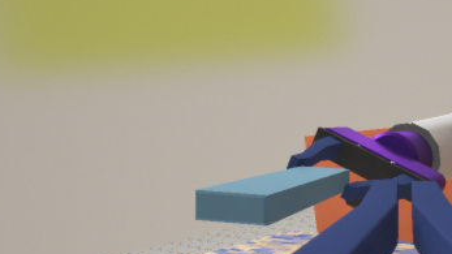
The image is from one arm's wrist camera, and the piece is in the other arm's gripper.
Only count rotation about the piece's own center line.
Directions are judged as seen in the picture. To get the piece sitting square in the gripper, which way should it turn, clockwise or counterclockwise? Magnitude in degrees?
22 degrees clockwise
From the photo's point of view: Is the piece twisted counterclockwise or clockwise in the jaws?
Counterclockwise
